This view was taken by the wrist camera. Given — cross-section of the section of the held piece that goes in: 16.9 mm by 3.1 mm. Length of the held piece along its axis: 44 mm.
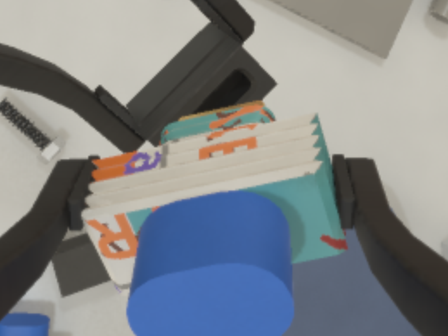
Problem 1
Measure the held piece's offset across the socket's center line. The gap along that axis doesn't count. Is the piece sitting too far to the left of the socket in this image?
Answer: Yes
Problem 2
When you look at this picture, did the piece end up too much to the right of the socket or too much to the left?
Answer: left
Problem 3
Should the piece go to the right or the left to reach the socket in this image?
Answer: The right
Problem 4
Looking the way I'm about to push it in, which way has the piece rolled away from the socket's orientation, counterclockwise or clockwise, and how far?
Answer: Clockwise, 24°.
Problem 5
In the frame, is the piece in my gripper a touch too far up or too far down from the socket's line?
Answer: up
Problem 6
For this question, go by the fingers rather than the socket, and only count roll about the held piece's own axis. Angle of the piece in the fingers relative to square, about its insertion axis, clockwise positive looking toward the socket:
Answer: -15°
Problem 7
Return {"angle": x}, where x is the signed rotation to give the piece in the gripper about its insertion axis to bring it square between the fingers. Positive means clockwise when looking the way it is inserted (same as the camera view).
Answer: {"angle": 15}
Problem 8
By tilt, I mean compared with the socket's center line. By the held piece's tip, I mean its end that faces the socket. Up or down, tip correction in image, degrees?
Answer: Down 18°
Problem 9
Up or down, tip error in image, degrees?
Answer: Up 18°
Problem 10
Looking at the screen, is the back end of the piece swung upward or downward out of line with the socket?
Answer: downward
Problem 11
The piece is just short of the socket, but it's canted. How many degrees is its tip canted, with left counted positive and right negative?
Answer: -19°
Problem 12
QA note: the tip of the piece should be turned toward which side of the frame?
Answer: Left
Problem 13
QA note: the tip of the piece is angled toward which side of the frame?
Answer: Right
